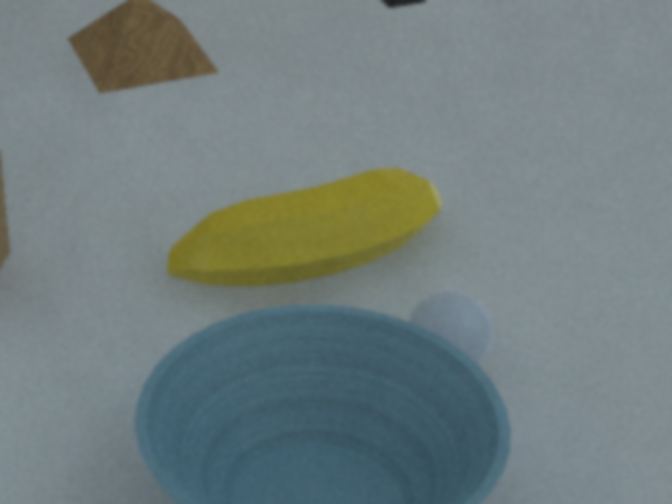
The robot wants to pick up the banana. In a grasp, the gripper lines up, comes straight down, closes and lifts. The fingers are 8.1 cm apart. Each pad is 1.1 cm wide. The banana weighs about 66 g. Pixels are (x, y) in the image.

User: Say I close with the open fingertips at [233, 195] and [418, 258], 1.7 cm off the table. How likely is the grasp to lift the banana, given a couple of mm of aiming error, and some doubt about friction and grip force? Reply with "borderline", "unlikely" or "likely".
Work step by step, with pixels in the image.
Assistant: Way in: clear.
The fingers overlap it by 1.3 cm from their tips.
They meet a corner or a slope.
That's too steep for friction to hold.
Answer: unlikely
